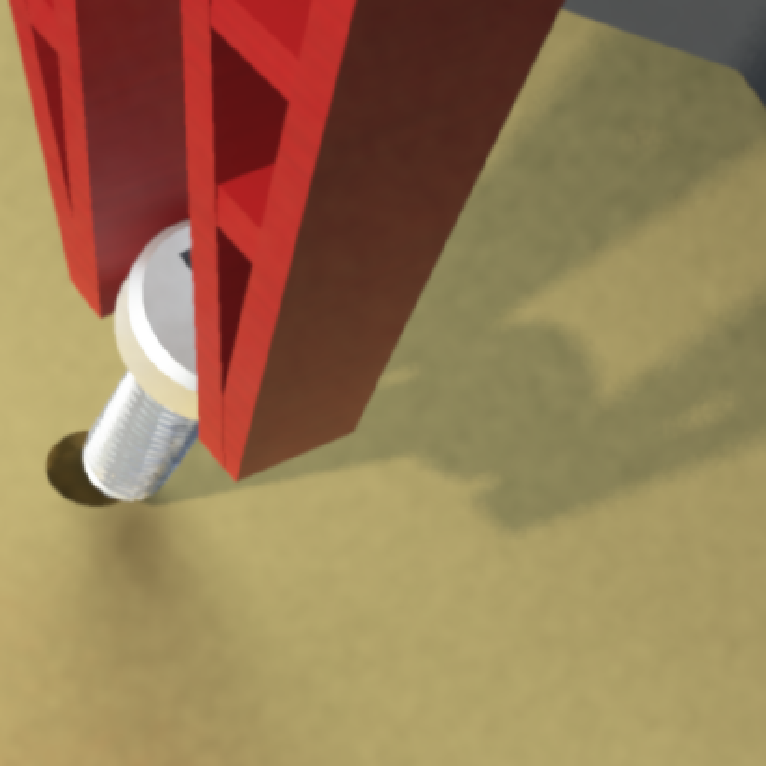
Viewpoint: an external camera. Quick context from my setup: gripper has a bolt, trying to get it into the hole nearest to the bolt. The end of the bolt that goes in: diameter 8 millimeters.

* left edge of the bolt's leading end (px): (83, 453)
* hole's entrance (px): (94, 467)
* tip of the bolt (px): (125, 459)
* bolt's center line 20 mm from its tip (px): (182, 373)
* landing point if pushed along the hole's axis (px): (123, 488)

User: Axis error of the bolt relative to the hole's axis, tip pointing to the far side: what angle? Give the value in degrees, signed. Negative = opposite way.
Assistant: 17.4

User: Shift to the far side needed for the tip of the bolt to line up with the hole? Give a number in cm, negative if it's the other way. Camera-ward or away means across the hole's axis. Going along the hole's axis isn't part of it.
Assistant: 0.20

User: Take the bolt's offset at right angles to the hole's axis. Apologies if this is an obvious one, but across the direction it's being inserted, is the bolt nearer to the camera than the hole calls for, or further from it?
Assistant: nearer
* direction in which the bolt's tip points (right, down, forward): [-0.14, 0.46, 0.88]
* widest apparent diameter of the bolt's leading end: 88 px
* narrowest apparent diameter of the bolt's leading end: 79 px

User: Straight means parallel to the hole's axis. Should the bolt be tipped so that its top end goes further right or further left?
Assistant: left

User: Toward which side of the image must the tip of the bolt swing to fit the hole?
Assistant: Right

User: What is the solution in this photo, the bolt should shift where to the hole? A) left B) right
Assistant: A
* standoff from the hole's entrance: 0.40 cm
